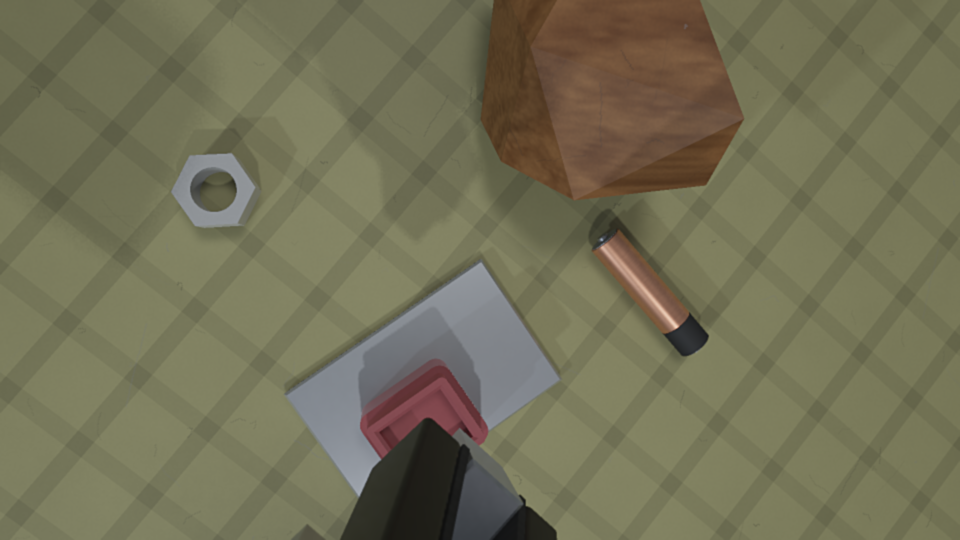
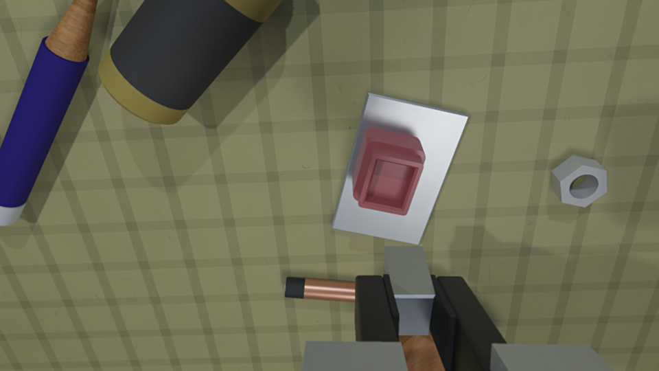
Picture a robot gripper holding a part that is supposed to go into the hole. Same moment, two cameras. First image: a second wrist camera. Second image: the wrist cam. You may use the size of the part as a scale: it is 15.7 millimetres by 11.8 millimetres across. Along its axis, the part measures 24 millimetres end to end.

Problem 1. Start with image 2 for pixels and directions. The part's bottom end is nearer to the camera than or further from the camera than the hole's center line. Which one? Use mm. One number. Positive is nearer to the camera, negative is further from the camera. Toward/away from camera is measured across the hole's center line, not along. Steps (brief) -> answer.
Image 2: tip at (401, 264), hole at (390, 186)
Image 1: tip at (454, 476), hole at (426, 435)
Let g be the gap along the axis, d the offset away from image 2's camera, and s the offset to the right in image 2
s ≈ -1.0 mm
In image 2 it looks 25.6 mm out along the axis: 0.5 g + 0.87 d = 25.6
In image 1 it looks 9.2 mm out along the axis: 0.25 g - 0.69 d - 0.68 s = 9.2
Solving: g = 44.6 mm, d = 3.8 mm
Final answer: -3.8
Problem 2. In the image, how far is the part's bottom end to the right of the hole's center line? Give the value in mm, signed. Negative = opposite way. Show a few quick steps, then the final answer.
Tip at (401, 264), hole at (390, 186)
Gap along the axis ≈ 44.6 mm
Pushed straight in, it lands at (389, 194)
Its miss has a component of 2.4 px to the left
Scale that way ≈ 2.48 px/mm
Offset = 2.4 / 2.48 = 1.0 mm
Final answer: -1.0
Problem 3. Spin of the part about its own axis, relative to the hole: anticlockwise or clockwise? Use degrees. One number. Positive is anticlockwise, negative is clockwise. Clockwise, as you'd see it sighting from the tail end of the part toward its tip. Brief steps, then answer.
Across its tip, its midline runs from (385, 264) to (417, 264)
Matched to the hole, that would run from (386, 261) to (417, 266)
So it's rolled about 13° anticlockwise
Final answer: 13
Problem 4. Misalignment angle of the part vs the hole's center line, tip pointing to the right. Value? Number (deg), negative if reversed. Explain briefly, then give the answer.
Tip at (401, 264)
20 mm back along its center line: (410, 308)
If it were straight, that would be at (409, 308)
The difference has a component of 0.7 px to the right
At about 3.48 px/mm, that's 0.7 / 3.48 = 0.2 mm
Its tail end leans asin(0.2 / 20) = 1° that way, so its tip points to the left
Final answer: -1
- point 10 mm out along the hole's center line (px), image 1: (429, 445)
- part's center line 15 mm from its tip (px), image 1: (461, 501)
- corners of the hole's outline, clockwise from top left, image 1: (378, 433), (440, 389), (473, 437), (412, 481)
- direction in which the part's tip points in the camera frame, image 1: [-0.13, 0.00, 0.99]
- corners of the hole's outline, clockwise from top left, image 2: (377, 161), (416, 169), (401, 209), (365, 202)
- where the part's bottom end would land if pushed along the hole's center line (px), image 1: (437, 424)
